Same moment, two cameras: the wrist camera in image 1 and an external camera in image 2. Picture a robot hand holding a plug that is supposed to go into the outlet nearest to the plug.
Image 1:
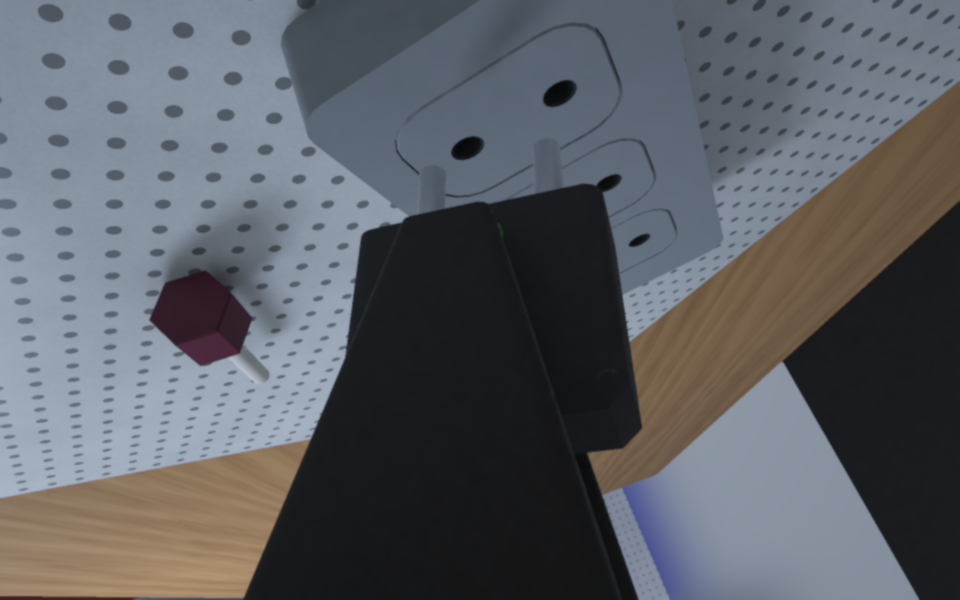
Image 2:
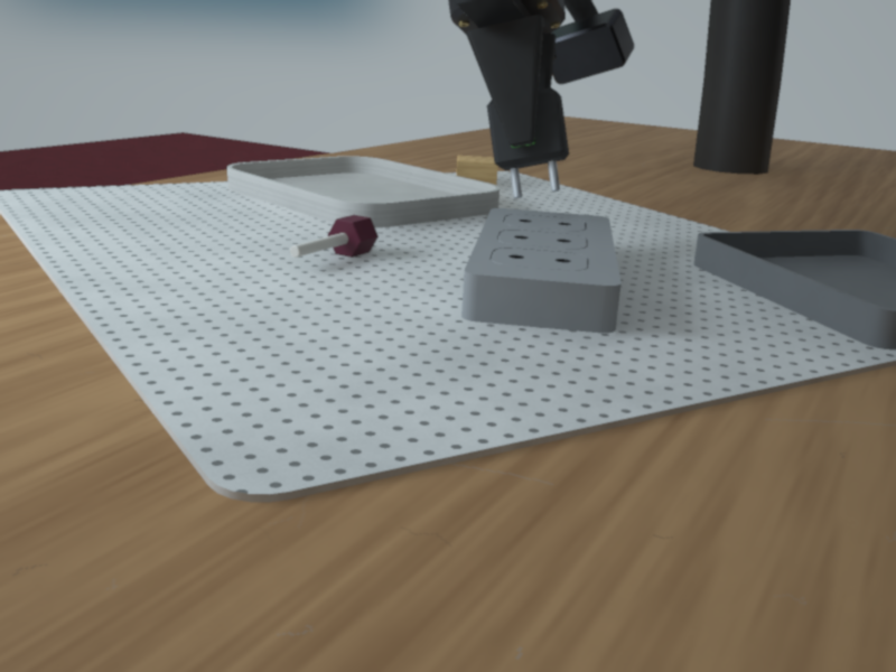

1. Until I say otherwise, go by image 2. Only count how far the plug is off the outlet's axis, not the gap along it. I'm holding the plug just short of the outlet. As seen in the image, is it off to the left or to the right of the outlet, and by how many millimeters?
To the left, 4.9 mm
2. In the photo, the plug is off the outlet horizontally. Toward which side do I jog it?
The right side
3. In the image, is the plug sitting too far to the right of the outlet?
No
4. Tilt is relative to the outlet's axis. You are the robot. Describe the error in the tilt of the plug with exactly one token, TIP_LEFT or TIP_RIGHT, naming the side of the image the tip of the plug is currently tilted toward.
TIP_RIGHT
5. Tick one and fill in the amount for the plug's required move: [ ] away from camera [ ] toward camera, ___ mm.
Toward camera, 10.1 mm
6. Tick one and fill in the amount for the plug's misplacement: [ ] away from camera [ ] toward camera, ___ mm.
Away from camera, 10.1 mm
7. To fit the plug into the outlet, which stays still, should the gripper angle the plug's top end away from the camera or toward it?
Angle the top end 17 degrees toward the camera.
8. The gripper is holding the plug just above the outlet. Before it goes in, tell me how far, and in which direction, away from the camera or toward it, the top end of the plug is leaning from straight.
17 degrees, away from the camera
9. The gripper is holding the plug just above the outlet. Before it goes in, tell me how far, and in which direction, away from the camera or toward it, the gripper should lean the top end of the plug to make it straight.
17 degrees, toward the camera
